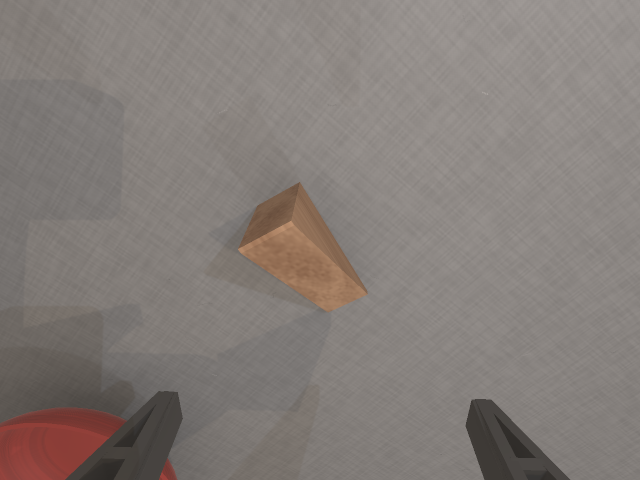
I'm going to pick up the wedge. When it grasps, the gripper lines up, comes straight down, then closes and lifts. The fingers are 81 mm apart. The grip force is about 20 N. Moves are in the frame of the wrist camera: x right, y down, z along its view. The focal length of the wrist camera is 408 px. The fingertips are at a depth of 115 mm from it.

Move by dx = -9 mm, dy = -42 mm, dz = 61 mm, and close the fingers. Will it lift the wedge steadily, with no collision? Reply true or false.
true

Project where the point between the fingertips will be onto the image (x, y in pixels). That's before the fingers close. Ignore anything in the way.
[302, 251]

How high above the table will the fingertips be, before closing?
19 mm

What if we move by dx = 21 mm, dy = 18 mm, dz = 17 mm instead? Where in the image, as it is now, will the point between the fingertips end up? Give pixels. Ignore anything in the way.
[388, 442]

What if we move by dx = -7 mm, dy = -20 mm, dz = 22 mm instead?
[300, 321]
